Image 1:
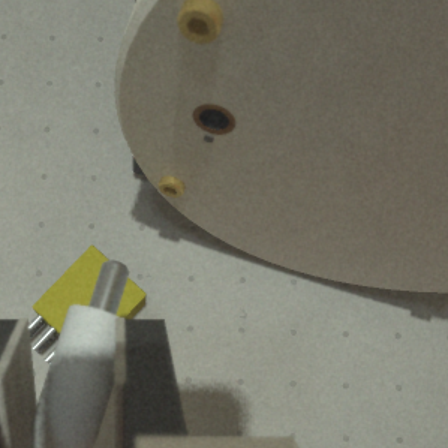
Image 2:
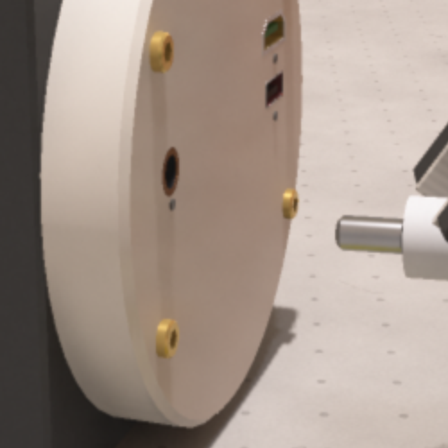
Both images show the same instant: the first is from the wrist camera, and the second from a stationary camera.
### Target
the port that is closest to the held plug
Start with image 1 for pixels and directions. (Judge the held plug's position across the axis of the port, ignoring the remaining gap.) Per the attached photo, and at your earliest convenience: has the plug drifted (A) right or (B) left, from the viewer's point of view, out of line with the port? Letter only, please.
B
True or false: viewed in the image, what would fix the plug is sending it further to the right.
True
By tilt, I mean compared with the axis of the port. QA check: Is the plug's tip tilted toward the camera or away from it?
The tip is tilted 2° away from the camera.
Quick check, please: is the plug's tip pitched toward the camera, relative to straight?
No
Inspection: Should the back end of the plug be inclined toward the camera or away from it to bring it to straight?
The back end should be inclined 2° away from the camera.
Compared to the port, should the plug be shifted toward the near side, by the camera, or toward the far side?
Toward the near side, 5.4 mm.
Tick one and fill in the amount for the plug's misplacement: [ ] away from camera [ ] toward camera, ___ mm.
Away from camera, 5.4 mm
